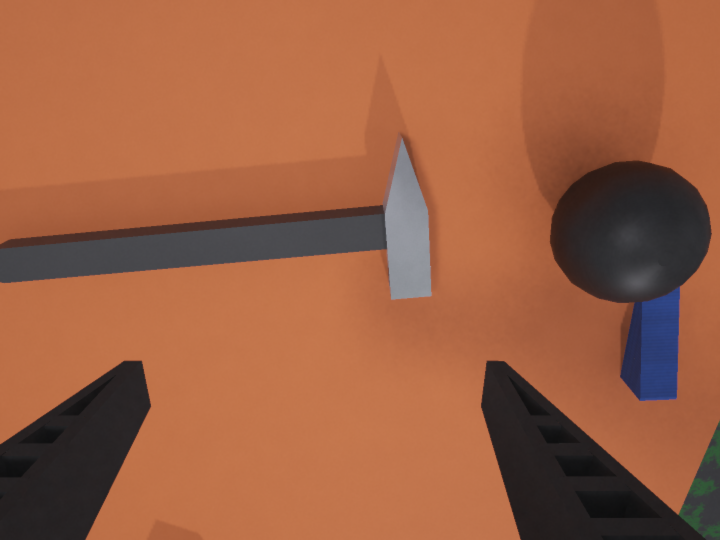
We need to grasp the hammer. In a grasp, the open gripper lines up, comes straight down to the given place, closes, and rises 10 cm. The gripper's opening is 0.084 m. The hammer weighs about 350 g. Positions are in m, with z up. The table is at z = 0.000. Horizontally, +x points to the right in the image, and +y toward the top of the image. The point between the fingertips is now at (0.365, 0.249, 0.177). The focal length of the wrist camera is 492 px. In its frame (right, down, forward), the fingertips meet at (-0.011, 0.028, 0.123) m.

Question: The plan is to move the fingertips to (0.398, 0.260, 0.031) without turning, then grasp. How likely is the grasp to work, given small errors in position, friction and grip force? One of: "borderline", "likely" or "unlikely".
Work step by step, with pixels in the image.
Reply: Open fingertips: (319, 191) and (482, 191)
Their height above the table: 0.031 m
Way in: clear.
Between the pads: nothing. They close 0.008 m short of it.
Answer: unlikely

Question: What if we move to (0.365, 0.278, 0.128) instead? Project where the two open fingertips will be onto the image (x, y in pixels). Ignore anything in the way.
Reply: (191, 212) and (456, 213)

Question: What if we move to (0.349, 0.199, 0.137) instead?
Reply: (169, 428) and (399, 428)

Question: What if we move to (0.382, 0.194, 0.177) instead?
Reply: (235, 538) and (521, 537)

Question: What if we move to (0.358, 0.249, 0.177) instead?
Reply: (118, 383) and (455, 384)
